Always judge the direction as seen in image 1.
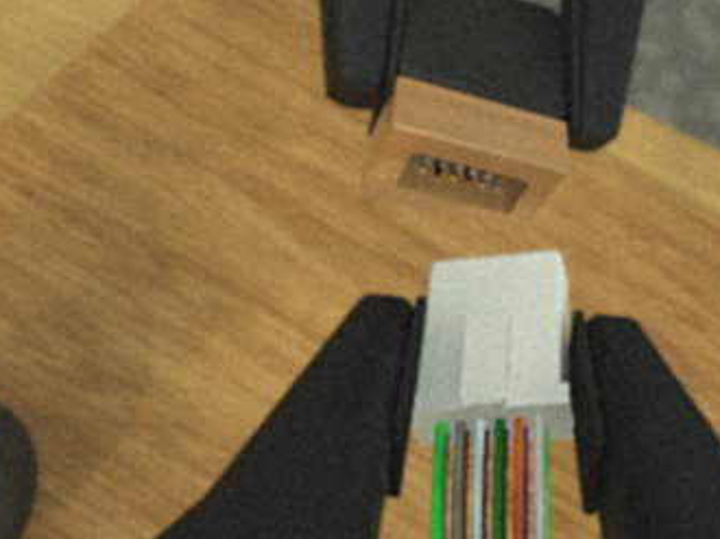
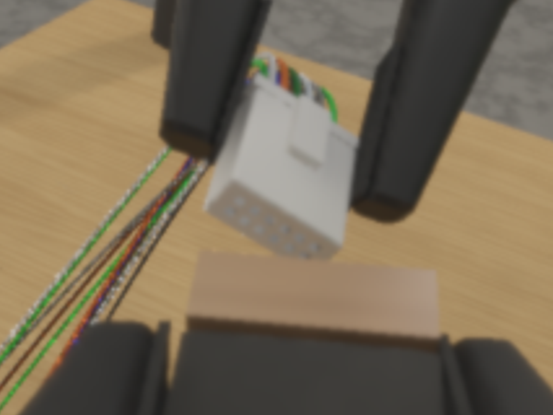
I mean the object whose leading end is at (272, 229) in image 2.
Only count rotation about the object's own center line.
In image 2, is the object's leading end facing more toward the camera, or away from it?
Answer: Toward
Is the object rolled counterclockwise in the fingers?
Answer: Yes
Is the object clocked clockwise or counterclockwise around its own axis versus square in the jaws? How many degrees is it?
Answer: 17° counterclockwise
